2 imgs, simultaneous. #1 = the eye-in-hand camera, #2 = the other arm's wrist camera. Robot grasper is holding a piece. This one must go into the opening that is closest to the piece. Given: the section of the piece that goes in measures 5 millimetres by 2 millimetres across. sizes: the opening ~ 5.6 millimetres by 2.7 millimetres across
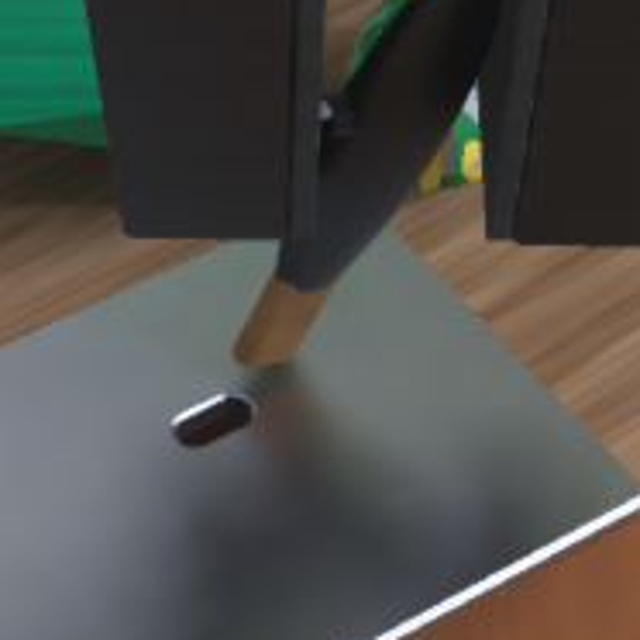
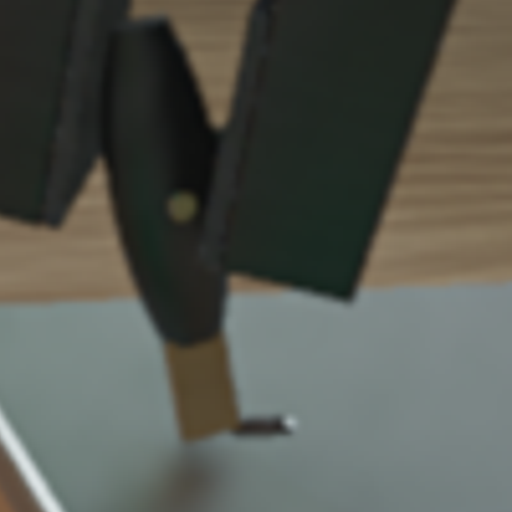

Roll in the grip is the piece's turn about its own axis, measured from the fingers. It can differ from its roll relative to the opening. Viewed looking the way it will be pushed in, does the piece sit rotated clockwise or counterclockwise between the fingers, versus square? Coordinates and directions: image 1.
counterclockwise
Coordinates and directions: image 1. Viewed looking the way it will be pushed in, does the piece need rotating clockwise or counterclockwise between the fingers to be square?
clockwise
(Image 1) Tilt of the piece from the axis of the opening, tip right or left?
left
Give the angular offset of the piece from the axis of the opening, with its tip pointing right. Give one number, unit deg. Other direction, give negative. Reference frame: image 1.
-20
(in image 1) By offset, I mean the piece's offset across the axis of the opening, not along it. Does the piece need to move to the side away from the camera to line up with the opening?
No
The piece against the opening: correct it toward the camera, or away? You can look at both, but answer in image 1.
toward the camera
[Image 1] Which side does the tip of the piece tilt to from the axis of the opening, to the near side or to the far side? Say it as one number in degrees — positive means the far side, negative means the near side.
1
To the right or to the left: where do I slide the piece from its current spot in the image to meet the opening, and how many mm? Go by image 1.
To the left, 3.2 mm
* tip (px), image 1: (263, 352)
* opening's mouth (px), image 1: (213, 420)
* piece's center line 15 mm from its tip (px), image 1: (353, 190)
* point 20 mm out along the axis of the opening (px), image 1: (212, 181)
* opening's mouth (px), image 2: (258, 426)
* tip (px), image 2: (210, 431)
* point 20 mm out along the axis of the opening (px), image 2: (311, 190)
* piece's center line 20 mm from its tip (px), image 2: (165, 180)
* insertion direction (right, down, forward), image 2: [-0.13, 0.88, 0.46]
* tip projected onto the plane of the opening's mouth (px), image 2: (207, 445)
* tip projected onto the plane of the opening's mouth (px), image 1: (262, 366)
